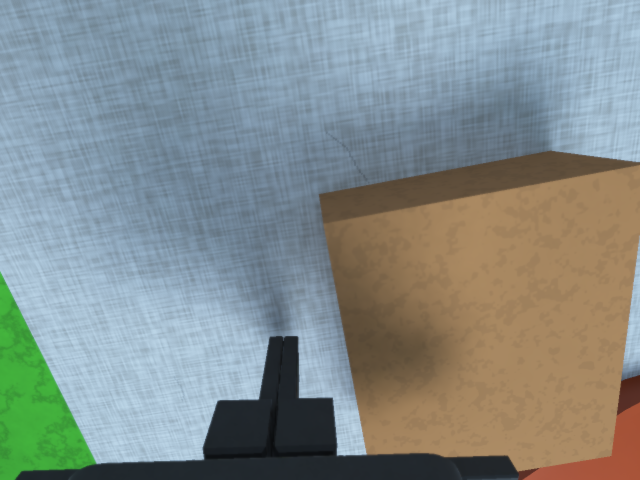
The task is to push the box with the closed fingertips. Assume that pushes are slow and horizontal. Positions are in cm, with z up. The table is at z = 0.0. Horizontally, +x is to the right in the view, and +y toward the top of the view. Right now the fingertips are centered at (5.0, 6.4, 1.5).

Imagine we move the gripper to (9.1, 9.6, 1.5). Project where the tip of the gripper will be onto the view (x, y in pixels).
(391, 284)

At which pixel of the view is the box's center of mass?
(462, 322)

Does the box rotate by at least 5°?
Yes

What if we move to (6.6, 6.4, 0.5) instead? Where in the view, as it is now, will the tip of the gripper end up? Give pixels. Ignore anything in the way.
(322, 343)

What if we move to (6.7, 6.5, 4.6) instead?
(333, 417)

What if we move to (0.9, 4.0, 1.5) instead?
(188, 409)
